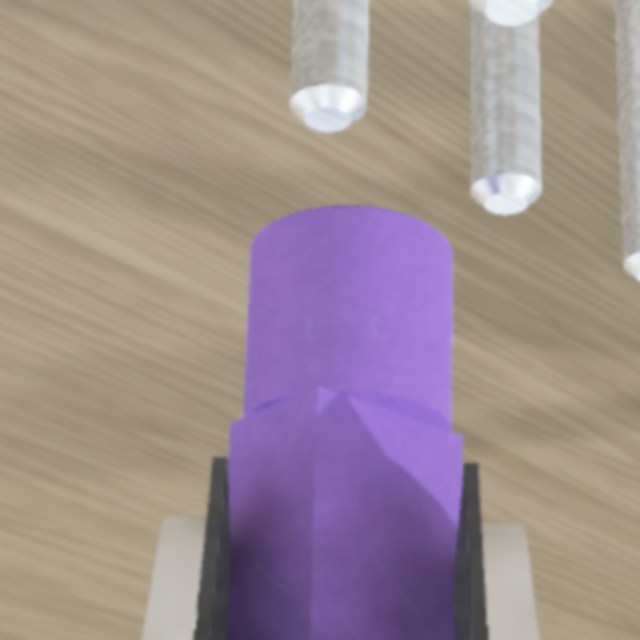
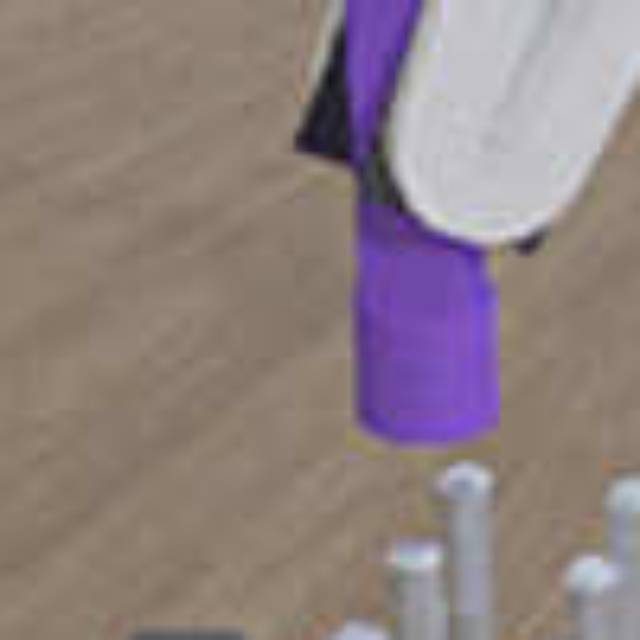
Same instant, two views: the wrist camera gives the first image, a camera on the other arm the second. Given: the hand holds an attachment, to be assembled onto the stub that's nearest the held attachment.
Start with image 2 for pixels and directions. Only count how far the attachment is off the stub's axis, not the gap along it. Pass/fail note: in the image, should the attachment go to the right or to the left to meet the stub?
To the right
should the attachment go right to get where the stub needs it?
yes
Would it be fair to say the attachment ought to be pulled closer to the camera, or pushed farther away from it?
pushed
